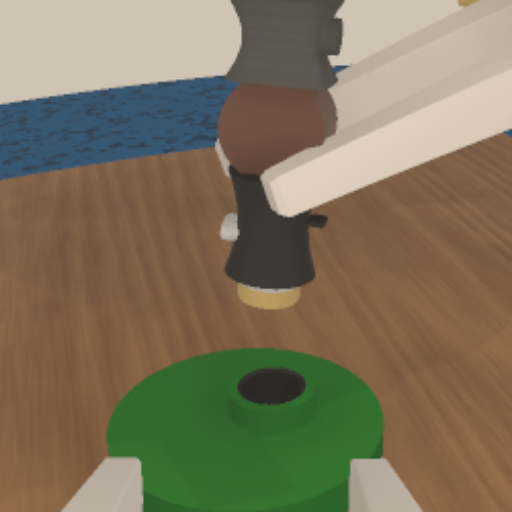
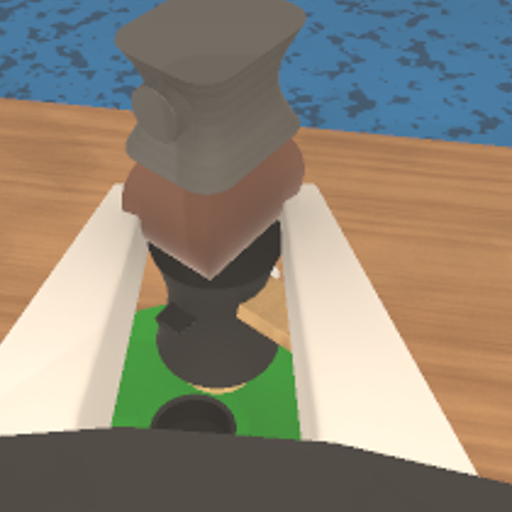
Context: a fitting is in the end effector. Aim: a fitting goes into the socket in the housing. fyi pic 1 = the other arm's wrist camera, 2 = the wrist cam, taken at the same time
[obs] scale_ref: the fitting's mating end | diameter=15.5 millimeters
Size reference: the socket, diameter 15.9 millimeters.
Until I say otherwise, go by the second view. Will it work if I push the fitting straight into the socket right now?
Not yet. Tilt the fitting's top 7° further from the camera, pivoting on its tip. Shift the fitting 5.3 mm to the left and 3.1 mm further from the camera. Then slide it straight in.
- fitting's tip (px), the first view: (268, 296)
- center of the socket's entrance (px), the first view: (271, 385)
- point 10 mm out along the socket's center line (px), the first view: (269, 351)
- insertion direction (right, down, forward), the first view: [0.05, 0.83, 0.55]
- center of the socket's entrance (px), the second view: (193, 427)
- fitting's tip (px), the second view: (218, 359)
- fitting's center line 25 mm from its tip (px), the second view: (216, 268)
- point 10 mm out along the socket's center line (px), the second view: (191, 393)
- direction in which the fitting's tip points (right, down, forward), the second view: [0.00, 0.79, 0.61]
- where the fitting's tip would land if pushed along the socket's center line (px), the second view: (219, 439)
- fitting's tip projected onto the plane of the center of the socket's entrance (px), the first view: (272, 372)

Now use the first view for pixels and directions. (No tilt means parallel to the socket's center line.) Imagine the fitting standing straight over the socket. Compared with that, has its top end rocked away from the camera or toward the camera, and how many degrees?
Away from the camera, 3 degrees.

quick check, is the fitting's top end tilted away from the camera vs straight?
yes
